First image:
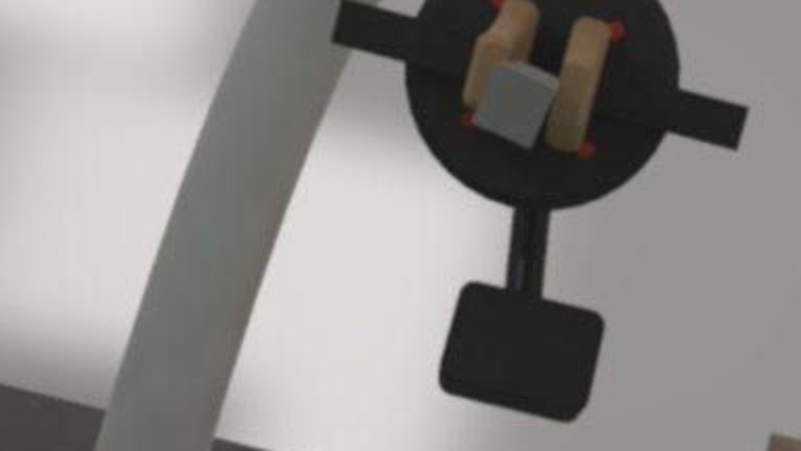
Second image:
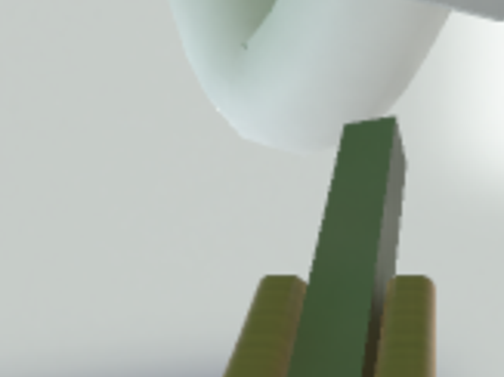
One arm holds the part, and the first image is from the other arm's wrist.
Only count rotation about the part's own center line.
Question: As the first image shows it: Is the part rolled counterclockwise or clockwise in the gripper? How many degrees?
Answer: Clockwise, 9.9 degrees
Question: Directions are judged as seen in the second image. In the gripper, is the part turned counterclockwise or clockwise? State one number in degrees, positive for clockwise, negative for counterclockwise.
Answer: -9.9
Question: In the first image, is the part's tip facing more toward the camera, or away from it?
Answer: Toward
